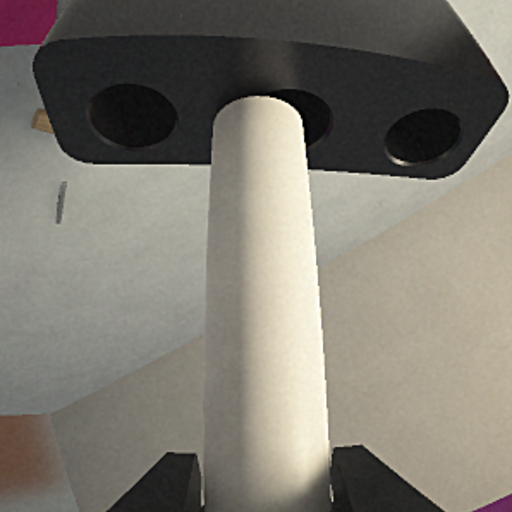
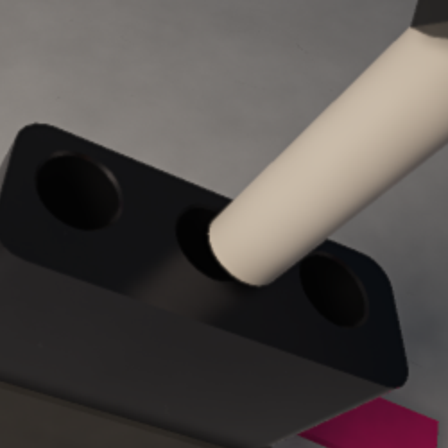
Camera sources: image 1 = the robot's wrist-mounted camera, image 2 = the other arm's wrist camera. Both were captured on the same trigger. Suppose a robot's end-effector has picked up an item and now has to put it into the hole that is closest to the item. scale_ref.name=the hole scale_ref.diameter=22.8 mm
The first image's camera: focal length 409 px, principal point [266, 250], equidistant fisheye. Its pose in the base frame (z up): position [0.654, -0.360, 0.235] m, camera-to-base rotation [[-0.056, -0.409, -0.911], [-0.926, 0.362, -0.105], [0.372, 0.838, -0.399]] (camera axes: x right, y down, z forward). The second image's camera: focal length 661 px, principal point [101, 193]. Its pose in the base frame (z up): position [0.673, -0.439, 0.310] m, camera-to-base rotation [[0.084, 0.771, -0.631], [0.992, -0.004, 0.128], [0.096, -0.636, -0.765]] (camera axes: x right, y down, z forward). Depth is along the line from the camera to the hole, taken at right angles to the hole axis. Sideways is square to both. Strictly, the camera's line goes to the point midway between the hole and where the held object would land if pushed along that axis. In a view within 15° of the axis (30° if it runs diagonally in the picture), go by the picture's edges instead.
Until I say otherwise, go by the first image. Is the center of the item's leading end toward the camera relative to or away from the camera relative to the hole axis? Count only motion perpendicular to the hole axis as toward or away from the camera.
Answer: toward
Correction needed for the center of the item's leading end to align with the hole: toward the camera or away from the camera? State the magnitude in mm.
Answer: away, 2 mm
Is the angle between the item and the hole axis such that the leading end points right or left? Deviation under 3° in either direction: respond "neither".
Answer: neither
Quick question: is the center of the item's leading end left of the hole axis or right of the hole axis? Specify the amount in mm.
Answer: left, 7 mm
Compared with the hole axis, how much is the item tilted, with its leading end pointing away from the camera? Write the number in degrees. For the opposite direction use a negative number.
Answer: -2
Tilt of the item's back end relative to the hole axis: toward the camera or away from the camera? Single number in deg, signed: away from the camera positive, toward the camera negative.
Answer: 2
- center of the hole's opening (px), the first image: [286, 124]
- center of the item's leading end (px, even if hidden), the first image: [257, 125]
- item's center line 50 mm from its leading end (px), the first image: [262, 321]
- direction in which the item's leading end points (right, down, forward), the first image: [-0.03, -0.90, 0.44]
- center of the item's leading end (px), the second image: [242, 250]
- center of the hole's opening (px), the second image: [214, 242]
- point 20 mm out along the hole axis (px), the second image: [259, 201]
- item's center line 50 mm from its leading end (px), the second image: [377, 131]
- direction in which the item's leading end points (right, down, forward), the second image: [-0.44, 0.57, 0.69]
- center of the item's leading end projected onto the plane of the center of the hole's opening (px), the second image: [238, 253]
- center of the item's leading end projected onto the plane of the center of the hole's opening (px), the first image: [257, 120]
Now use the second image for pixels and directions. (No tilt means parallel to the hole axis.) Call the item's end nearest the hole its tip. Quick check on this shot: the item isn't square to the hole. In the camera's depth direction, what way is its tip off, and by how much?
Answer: Toward the camera, 2°
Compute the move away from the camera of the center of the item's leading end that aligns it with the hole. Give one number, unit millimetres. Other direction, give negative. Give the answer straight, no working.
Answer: -4
